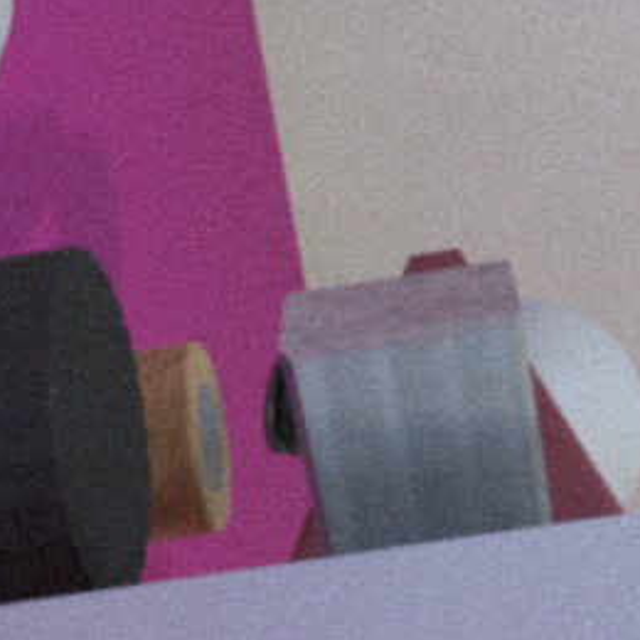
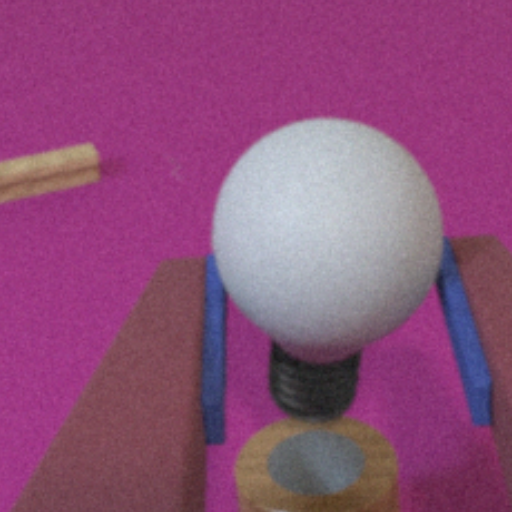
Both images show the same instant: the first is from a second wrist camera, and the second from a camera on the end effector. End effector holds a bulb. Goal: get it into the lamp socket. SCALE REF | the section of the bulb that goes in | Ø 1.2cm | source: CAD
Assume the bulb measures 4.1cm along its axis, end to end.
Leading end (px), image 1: (278, 403)
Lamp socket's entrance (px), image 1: (210, 435)
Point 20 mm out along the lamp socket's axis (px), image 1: (389, 408)
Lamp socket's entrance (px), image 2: (315, 462)
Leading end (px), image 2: (311, 389)
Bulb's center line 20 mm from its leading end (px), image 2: (322, 280)
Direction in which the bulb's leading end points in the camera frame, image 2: [-0.03, 0.82, 0.57]
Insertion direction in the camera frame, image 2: [0.08, 0.94, 0.34]
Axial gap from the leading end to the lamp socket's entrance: 7 mm
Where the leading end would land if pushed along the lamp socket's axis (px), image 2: (315, 435)
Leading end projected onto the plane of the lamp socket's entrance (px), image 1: (215, 412)
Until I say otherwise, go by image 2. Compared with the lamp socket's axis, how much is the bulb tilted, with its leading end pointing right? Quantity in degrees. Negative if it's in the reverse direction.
-6.7
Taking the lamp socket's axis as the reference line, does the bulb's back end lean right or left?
Right
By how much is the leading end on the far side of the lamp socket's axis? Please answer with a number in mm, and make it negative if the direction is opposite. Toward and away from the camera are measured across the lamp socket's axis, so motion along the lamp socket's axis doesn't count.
+5
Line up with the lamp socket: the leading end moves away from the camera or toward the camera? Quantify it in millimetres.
Toward, 5 mm
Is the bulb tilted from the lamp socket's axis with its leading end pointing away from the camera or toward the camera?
Away
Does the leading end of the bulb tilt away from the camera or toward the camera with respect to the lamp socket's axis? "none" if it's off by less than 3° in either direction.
Away
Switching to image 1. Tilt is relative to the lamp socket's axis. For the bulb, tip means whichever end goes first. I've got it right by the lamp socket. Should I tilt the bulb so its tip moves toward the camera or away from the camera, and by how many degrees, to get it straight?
Tip toward the camera, 9.7°
